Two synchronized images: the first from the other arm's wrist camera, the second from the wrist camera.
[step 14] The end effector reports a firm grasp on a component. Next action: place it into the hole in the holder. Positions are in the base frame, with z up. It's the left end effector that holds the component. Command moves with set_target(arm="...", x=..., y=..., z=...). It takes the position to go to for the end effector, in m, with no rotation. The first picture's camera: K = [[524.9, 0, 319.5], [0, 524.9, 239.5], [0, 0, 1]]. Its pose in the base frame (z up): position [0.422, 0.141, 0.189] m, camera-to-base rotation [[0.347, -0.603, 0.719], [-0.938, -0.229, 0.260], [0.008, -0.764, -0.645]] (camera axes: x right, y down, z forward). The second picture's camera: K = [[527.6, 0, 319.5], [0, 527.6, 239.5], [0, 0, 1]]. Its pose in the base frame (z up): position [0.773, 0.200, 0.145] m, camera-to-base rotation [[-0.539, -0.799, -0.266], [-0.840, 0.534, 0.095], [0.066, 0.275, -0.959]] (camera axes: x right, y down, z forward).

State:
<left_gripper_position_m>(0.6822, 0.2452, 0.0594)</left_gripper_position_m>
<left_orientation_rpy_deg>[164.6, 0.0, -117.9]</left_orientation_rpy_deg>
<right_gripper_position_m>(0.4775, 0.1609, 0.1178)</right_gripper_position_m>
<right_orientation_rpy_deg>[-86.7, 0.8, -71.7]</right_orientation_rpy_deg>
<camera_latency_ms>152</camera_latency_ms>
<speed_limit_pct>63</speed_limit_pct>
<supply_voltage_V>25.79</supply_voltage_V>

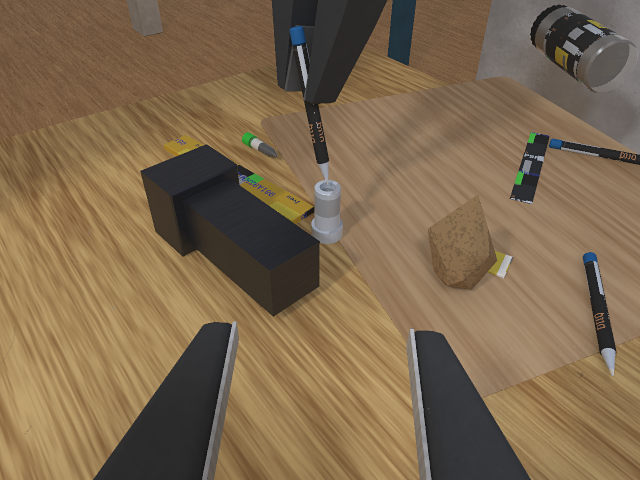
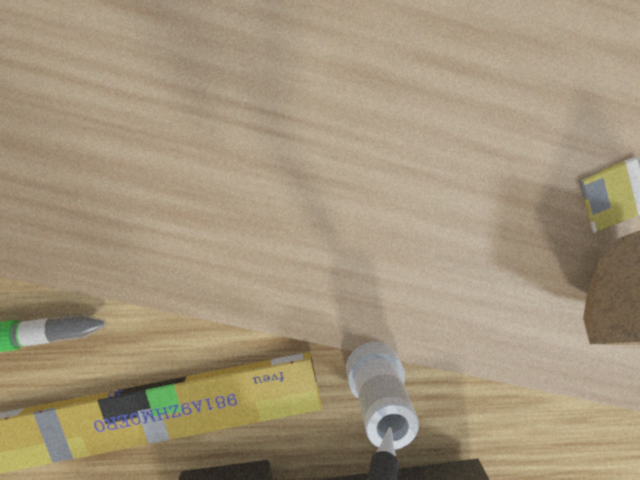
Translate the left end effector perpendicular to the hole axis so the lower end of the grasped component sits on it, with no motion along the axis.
set_target(arm="left", x=0.6811, y=0.2446, z=0.0594)

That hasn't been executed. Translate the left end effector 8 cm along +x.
set_target(arm="left", x=0.7622, y=0.2452, z=0.0594)

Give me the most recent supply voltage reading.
25.79 V
